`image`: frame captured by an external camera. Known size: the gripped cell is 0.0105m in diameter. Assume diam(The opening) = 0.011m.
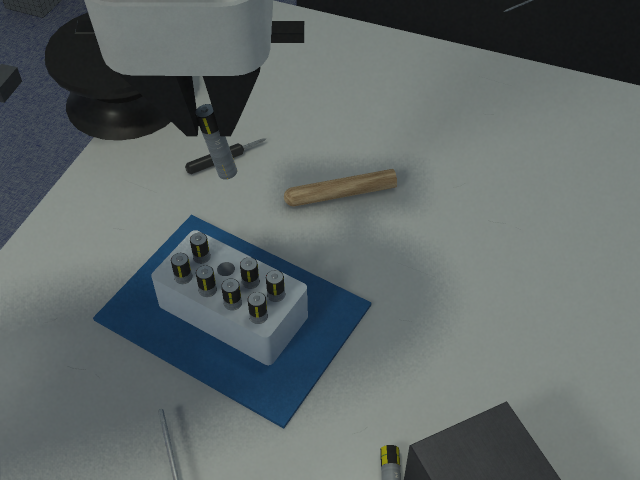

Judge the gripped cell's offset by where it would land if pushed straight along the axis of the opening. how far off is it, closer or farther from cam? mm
closer, 2 mm

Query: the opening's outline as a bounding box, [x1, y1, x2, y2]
[216, 262, 234, 276]

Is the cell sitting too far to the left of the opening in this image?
No

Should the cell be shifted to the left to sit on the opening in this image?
Yes

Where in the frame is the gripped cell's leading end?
(227, 172)

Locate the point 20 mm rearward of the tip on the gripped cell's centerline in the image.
(217, 145)

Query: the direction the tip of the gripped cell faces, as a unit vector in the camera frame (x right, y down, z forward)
[0.17, 0.64, 0.75]

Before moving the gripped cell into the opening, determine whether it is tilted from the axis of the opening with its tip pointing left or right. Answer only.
right

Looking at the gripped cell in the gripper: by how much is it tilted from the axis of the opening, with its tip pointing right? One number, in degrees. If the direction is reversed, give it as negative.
10

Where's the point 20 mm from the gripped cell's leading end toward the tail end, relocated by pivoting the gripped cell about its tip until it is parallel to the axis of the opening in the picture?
(224, 145)

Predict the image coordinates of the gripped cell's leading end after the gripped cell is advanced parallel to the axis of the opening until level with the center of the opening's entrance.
(240, 269)

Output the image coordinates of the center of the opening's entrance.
(225, 269)

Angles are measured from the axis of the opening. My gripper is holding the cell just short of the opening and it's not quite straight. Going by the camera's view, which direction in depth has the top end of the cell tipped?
Away from the camera

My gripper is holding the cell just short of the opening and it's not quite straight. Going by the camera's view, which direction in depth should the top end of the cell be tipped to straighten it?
Toward the camera
